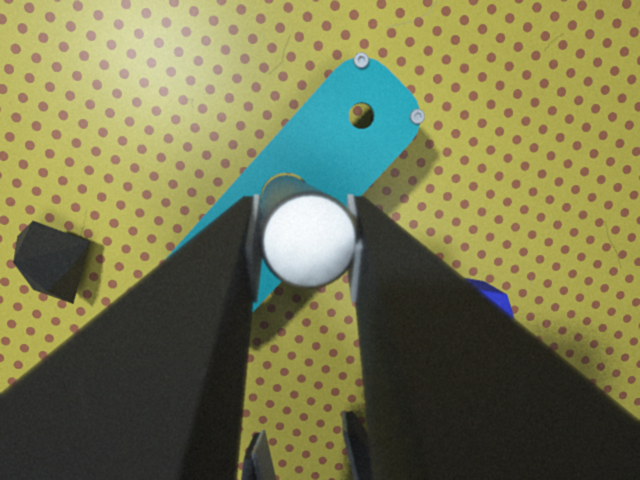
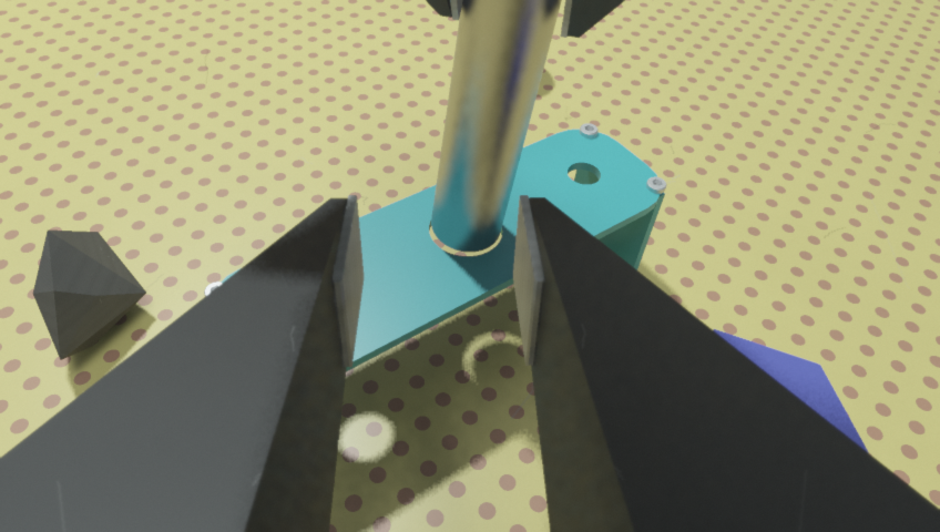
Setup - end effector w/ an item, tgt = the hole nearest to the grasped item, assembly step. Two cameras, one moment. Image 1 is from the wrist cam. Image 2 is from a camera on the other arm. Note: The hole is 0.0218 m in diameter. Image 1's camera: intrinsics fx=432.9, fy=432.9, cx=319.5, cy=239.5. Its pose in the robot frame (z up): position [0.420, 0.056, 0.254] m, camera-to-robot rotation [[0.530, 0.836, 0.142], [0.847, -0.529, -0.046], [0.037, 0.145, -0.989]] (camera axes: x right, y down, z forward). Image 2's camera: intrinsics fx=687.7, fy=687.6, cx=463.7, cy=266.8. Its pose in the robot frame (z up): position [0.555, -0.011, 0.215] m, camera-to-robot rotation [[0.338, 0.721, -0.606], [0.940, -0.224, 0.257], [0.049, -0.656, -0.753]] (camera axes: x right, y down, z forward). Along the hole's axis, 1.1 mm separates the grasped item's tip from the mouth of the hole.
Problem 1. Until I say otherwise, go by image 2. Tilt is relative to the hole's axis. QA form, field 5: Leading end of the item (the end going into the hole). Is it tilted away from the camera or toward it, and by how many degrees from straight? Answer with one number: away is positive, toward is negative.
2.9°

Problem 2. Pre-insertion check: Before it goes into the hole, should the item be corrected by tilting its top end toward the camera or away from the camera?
Its top end should be tilted 2.9° away from the camera.

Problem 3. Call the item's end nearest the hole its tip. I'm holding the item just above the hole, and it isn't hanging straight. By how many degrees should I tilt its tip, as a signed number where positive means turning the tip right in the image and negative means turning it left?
4.8°

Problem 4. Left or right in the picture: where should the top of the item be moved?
Left
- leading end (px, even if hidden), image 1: (286, 199)
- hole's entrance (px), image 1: (286, 198)
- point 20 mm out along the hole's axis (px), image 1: (284, 201)
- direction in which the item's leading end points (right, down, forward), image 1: [-0.13, -0.18, 0.98]
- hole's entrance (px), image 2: (465, 228)
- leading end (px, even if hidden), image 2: (465, 227)
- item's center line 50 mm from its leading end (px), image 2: (493, 89)
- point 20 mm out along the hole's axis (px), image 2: (469, 177)
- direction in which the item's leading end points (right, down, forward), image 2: [-0.13, 0.61, 0.78]
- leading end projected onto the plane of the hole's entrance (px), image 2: (465, 229)
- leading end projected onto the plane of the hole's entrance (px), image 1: (286, 199)

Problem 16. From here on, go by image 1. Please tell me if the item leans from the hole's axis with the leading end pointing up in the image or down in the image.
up

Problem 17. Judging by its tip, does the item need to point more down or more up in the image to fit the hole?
down
